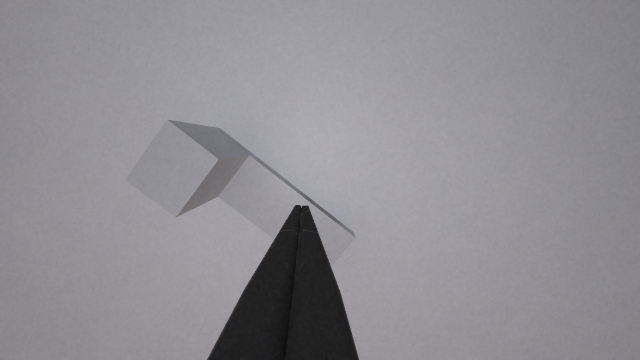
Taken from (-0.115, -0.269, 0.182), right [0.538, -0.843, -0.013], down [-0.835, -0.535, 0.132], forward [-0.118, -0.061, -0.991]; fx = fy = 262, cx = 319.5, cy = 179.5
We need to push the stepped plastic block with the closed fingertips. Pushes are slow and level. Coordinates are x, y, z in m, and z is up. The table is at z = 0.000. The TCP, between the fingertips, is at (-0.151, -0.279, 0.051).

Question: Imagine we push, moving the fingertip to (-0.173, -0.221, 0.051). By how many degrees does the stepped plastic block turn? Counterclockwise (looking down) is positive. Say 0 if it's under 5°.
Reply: 0

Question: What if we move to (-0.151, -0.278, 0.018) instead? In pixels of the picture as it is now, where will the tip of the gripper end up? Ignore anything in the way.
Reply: (305, 201)

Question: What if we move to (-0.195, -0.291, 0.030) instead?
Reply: (283, 275)

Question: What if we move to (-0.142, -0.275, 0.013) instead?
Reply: (309, 186)

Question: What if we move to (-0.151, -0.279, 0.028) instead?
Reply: (305, 206)
